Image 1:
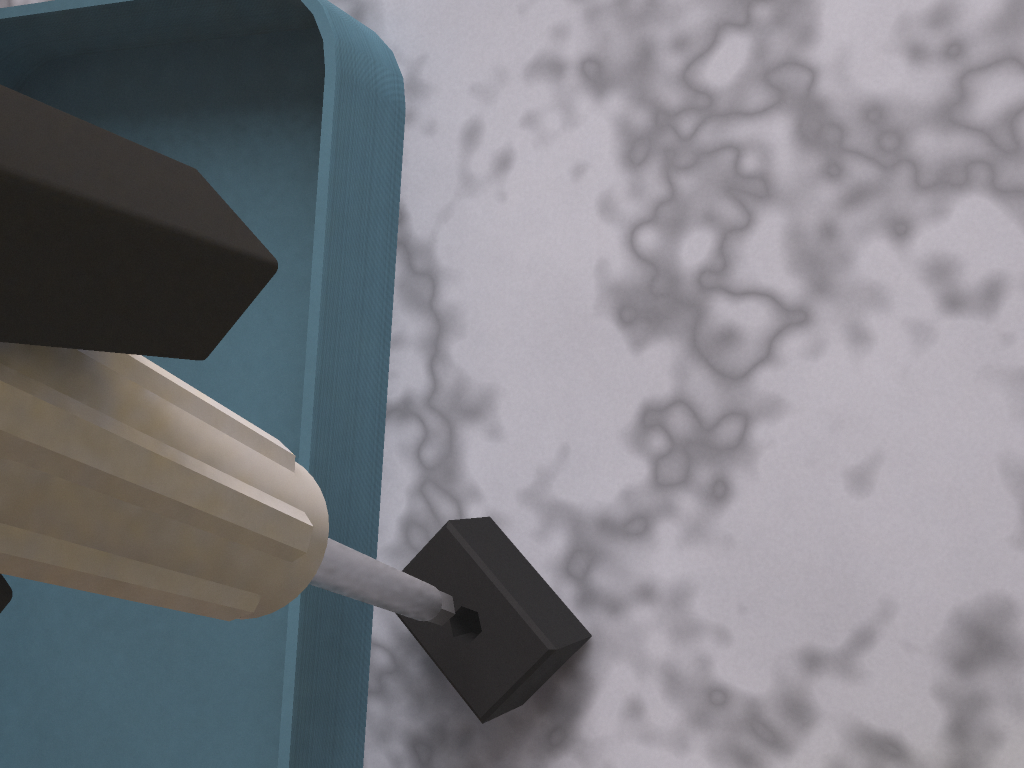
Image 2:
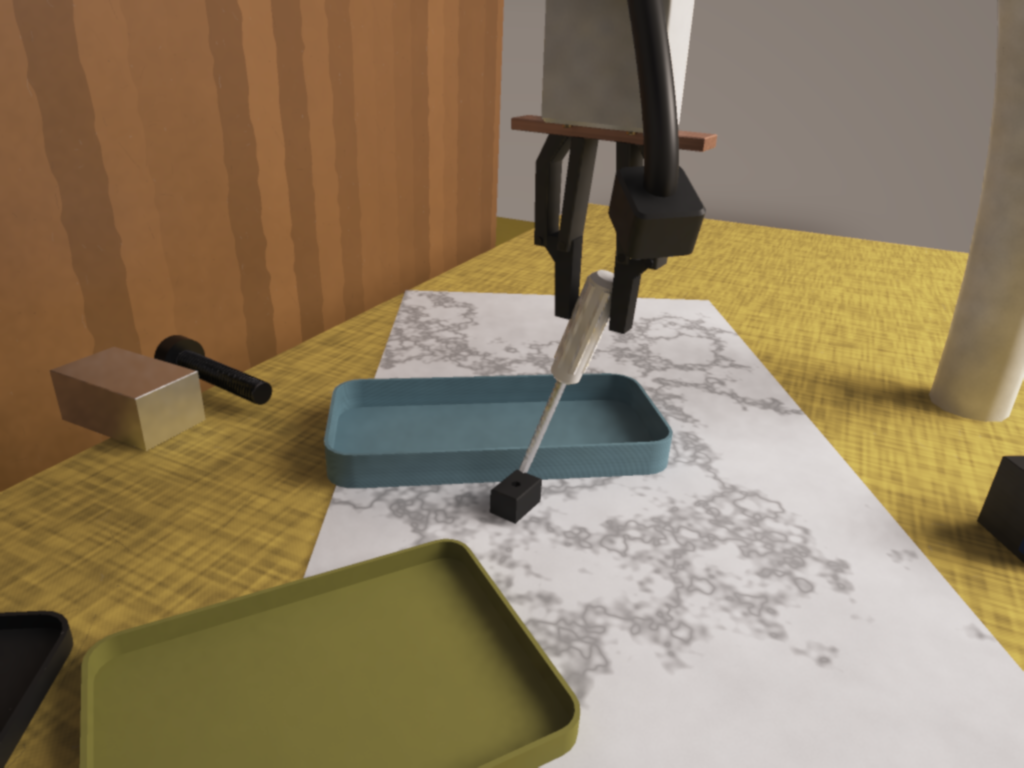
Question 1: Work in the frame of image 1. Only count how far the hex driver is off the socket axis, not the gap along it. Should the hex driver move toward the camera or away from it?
away
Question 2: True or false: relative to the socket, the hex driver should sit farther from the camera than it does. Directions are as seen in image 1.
True
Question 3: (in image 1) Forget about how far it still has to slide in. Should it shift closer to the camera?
No
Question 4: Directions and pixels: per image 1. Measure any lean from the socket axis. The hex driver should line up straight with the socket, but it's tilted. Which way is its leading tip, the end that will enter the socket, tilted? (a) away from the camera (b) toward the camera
a
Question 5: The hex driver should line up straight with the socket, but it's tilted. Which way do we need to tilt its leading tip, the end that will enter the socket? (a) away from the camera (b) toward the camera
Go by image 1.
b
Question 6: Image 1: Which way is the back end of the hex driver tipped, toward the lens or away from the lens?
Toward the lens
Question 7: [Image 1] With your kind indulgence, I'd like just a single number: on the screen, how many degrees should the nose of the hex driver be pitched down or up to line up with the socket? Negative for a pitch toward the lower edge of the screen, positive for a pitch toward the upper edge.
+9°
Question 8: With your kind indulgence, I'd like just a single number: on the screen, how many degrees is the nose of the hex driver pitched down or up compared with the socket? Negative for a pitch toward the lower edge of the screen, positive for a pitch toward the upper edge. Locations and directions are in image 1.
-9°
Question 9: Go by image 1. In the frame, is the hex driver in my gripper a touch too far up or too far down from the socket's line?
up
